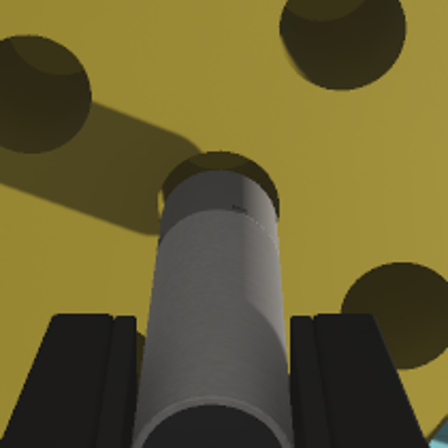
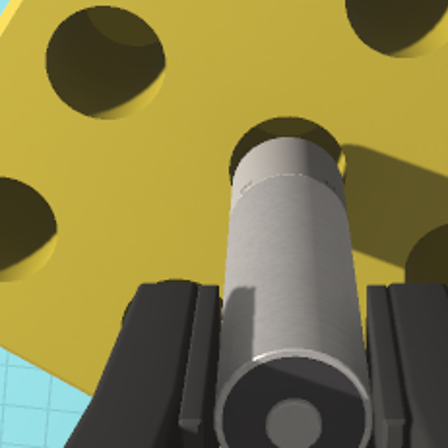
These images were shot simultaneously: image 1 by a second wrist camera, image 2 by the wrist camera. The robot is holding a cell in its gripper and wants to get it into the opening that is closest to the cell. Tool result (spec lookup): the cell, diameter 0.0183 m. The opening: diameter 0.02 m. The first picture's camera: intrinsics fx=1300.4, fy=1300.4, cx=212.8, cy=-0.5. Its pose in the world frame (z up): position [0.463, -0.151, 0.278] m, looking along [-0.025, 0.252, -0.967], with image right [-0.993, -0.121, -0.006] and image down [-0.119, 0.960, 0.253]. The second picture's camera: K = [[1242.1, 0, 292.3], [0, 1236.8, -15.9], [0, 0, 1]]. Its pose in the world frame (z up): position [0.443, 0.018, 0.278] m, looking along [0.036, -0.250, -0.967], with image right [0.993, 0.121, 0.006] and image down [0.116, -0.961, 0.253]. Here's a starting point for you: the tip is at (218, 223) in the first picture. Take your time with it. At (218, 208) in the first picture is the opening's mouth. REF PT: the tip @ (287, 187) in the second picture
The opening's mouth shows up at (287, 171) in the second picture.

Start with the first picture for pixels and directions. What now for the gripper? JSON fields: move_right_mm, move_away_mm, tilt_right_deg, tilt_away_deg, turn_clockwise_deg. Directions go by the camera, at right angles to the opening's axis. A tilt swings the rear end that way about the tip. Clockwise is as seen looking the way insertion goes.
{"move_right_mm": 0.0, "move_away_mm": 0.3, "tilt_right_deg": 1, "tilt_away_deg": 0, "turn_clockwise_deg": 0}
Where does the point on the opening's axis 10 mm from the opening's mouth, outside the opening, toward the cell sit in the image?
(218, 234)
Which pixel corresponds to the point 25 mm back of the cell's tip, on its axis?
(216, 298)
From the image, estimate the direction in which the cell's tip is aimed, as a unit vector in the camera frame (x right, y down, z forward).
[0.01, -0.25, 0.97]
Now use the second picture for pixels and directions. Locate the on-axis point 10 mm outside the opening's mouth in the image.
(287, 195)
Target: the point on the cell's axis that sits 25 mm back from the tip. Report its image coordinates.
(289, 258)
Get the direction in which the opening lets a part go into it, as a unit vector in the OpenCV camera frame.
[-0.01, -0.25, 0.97]
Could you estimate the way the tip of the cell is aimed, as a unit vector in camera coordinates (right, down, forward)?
[-0.01, -0.25, 0.97]
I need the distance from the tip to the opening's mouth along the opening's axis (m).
0.0063
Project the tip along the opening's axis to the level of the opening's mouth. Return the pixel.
(287, 172)
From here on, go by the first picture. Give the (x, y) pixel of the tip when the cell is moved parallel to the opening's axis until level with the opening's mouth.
(218, 206)
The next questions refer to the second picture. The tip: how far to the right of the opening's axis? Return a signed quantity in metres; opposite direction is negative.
0.0000
